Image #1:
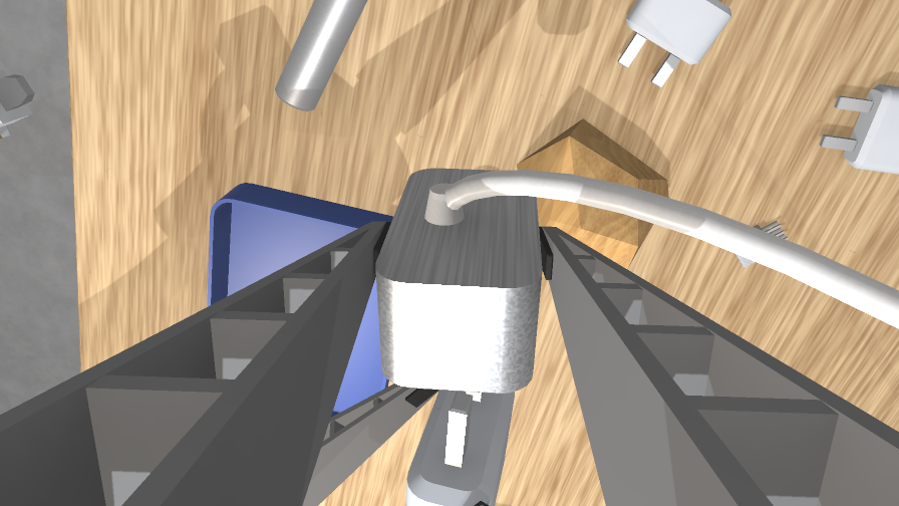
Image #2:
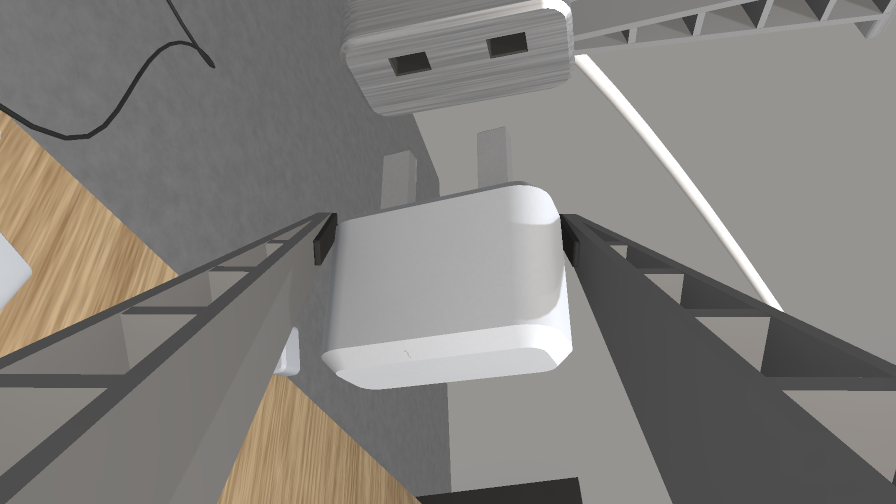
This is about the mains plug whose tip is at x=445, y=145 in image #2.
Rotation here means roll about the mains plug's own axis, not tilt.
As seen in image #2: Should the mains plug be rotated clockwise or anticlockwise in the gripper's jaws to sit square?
clockwise
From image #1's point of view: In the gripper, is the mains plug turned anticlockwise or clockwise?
clockwise
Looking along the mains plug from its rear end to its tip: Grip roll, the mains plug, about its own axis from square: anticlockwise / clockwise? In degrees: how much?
22.1° anticlockwise
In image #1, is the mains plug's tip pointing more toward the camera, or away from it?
toward
